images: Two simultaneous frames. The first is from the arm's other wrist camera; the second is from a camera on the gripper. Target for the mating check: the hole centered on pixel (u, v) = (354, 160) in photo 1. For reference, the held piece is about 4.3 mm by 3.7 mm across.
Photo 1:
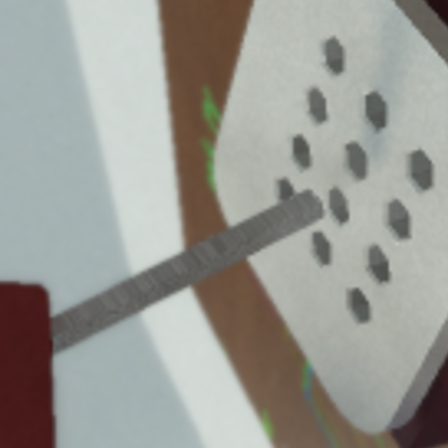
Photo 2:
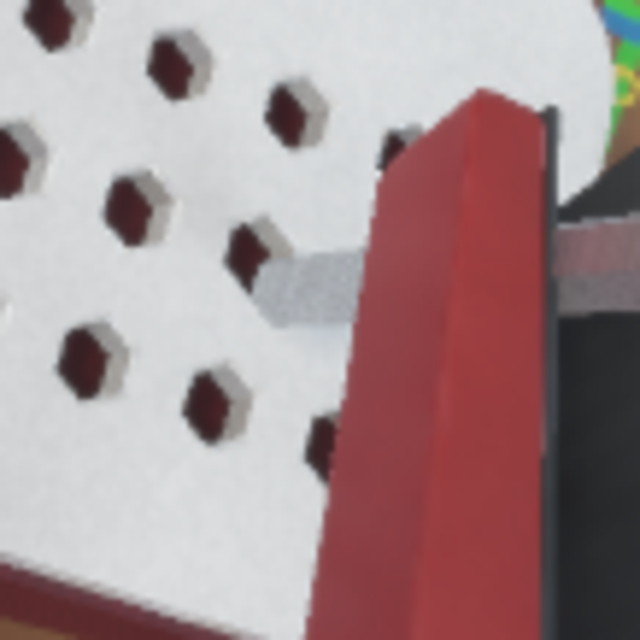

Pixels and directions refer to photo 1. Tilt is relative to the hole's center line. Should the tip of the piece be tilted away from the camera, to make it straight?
Yes
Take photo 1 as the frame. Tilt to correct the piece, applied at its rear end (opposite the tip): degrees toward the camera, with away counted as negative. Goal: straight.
3°
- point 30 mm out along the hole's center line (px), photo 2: (530, 185)
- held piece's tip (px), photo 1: (314, 203)
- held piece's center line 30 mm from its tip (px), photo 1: (87, 318)
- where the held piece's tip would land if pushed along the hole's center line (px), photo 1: (367, 190)
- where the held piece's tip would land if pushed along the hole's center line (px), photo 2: (227, 304)
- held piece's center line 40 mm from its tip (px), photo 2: (547, 269)
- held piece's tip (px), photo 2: (282, 291)
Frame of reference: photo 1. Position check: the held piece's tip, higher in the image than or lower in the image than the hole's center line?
lower
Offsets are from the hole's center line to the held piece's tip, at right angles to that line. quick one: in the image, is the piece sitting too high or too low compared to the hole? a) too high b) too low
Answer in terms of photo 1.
b
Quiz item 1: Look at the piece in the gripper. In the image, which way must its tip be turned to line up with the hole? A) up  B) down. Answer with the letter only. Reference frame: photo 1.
B
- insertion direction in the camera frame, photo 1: [0.94, -0.19, 0.29]
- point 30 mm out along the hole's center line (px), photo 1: (119, 217)
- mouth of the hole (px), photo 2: (262, 255)
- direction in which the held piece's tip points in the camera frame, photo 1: [0.88, -0.39, 0.27]
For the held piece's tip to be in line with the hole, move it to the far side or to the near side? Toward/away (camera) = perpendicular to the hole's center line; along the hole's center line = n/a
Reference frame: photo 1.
far side
